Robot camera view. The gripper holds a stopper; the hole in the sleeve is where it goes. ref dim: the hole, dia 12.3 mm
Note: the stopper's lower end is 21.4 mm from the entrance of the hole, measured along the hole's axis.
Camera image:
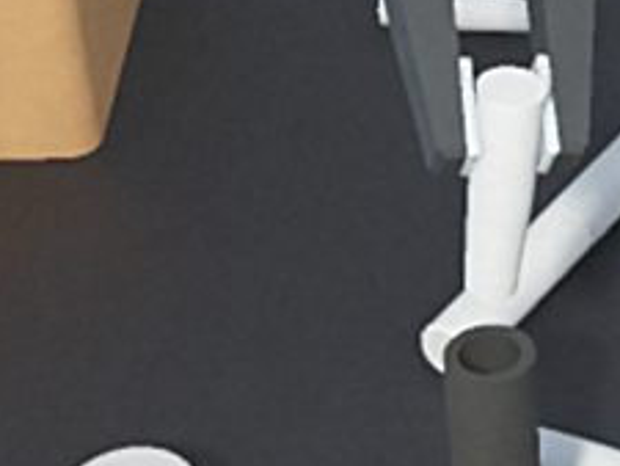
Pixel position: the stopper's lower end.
[491, 285]

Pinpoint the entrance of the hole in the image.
[489, 353]

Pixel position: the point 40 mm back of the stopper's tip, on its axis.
[509, 108]

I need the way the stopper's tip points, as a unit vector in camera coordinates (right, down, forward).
[-0.15, 0.83, 0.54]

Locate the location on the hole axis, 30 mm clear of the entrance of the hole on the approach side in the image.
[481, 231]

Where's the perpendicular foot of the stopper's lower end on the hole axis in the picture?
[483, 267]

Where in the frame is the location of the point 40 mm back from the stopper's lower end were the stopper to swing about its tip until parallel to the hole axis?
[480, 110]

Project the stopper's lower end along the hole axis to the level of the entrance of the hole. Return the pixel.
[496, 372]

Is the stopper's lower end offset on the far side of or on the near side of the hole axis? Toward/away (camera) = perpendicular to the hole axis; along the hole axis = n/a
near side

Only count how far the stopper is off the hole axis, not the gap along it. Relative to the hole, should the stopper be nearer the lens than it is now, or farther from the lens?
Farther

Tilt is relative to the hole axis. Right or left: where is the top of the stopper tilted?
right

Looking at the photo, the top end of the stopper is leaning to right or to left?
right

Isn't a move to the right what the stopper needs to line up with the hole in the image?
No

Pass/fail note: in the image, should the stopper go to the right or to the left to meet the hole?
To the left

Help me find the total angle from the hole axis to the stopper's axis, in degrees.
7°
